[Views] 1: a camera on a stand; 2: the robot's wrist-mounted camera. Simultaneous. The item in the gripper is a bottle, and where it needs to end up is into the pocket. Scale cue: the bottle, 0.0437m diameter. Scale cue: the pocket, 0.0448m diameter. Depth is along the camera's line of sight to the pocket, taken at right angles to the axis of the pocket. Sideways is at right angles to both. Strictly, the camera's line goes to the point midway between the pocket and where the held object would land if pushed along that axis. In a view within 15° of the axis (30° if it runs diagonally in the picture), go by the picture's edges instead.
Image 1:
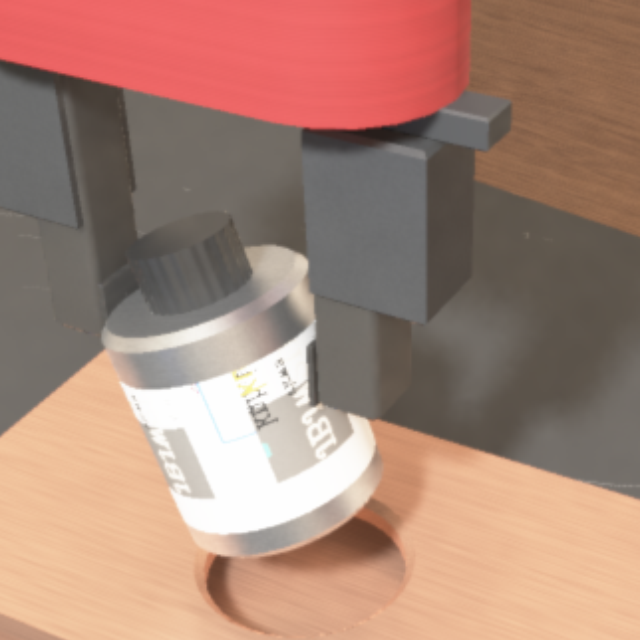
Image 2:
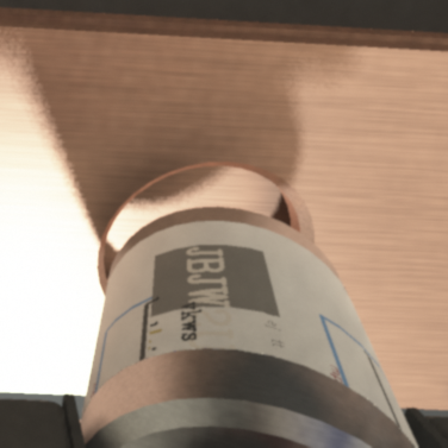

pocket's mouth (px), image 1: (305, 556)
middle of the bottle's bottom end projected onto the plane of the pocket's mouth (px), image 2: (192, 255)
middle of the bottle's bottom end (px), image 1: (290, 502)
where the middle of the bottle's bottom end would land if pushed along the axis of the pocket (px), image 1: (295, 551)

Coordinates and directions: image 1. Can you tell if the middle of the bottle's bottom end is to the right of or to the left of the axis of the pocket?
left

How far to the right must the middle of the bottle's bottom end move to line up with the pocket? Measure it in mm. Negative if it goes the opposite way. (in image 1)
2.1

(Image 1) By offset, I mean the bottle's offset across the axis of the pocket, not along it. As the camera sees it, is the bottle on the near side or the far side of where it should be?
the far side
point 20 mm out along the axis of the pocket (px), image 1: (299, 488)

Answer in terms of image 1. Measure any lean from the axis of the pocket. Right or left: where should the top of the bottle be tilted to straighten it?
right

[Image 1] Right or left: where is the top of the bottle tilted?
left
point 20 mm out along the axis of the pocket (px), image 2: (245, 321)
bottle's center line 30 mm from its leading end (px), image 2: (231, 417)

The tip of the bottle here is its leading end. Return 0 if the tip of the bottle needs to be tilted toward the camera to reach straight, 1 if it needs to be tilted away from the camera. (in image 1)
1

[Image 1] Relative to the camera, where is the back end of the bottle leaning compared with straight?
Away from the camera
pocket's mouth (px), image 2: (204, 257)
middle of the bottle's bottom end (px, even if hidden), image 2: (219, 299)
